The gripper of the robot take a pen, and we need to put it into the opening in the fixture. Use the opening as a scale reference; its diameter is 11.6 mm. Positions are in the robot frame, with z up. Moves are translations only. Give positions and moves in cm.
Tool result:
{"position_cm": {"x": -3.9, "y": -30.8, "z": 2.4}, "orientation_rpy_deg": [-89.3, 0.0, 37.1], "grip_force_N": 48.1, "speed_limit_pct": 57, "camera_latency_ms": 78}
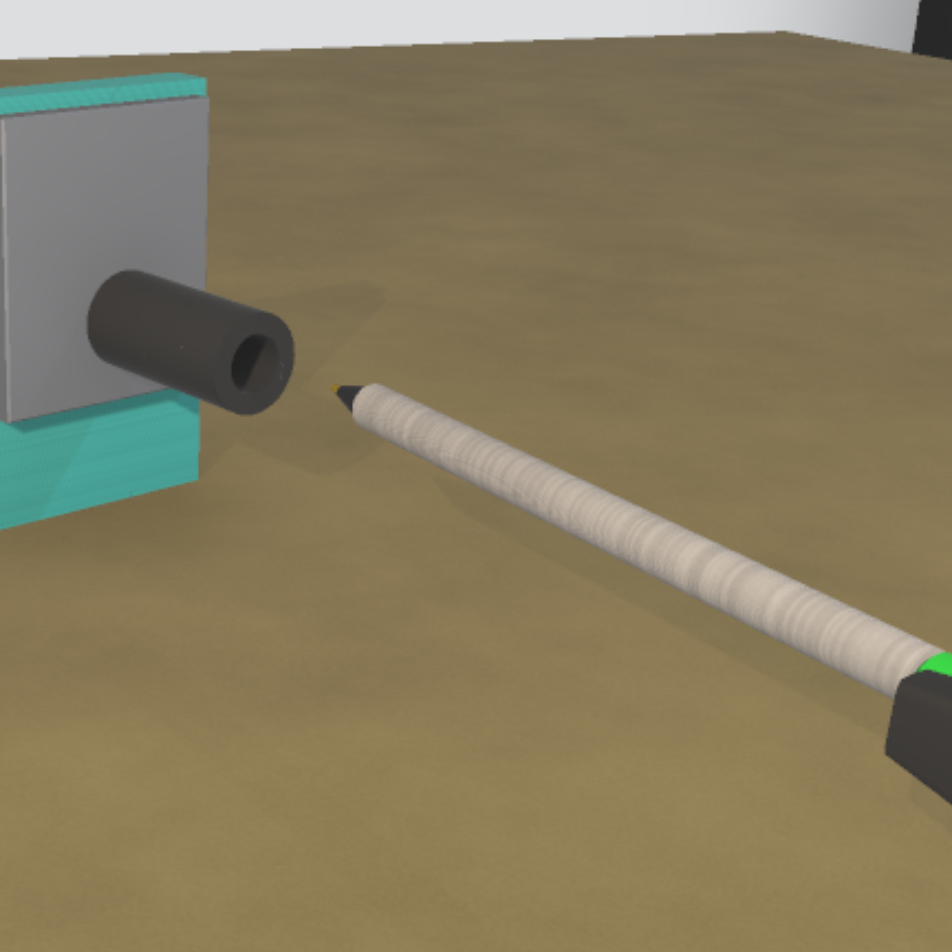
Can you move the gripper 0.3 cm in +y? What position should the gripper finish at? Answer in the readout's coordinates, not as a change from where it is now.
{"x": -3.9, "y": -30.5, "z": 2.4}
